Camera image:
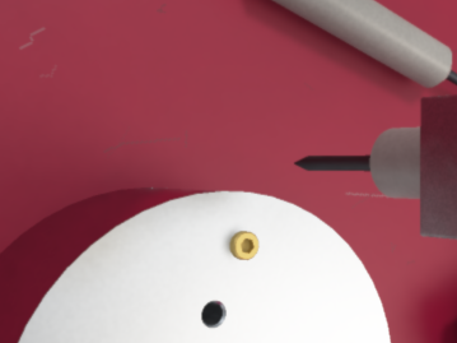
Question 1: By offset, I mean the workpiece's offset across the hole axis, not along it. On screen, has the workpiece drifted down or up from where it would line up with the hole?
Up
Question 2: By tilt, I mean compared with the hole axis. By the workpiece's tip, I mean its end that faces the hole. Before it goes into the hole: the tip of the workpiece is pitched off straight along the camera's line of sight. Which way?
Toward the lens
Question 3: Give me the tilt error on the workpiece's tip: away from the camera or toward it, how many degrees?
Toward the camera, 3°
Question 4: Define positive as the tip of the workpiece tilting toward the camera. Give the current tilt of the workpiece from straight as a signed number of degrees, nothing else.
3
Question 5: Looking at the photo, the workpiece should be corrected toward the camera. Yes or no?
Yes
